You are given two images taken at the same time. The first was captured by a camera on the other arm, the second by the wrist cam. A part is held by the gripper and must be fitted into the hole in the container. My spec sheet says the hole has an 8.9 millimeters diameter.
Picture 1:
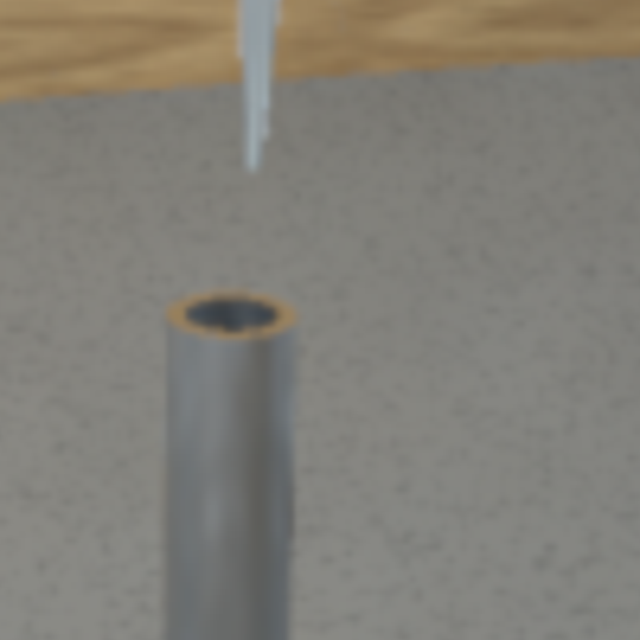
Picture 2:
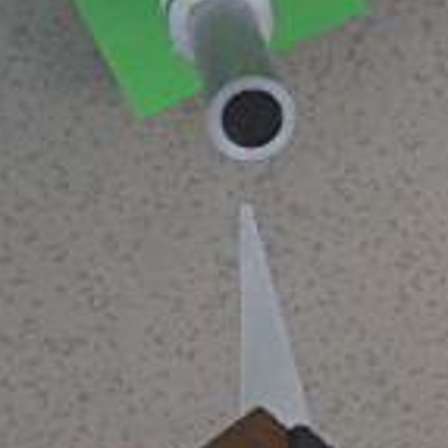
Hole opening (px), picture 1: [232, 314]
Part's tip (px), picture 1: [252, 168]
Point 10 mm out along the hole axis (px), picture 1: [233, 212]
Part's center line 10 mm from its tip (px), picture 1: [257, 62]
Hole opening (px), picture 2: [252, 118]
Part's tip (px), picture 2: [245, 208]
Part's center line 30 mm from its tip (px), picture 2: [268, 369]
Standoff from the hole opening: 11.7 mm
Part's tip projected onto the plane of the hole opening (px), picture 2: [236, 171]
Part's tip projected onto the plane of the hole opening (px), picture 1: [250, 285]
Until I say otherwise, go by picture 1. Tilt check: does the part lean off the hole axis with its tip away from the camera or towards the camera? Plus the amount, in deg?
Towards, 8 degrees
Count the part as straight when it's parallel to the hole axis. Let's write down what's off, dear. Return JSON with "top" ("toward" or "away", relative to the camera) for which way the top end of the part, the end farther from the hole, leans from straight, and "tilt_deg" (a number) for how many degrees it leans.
{"top": "away", "tilt_deg": 8}
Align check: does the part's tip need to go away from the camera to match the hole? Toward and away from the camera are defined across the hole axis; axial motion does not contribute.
No
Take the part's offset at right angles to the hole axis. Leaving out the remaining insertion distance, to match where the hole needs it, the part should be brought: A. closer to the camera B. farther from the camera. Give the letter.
A
